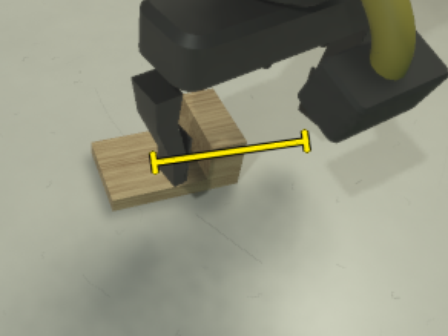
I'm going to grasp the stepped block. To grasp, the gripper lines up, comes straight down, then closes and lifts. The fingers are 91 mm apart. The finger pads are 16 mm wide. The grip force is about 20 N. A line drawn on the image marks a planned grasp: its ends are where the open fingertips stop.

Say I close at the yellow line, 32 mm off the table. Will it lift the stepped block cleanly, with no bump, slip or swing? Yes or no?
Yes
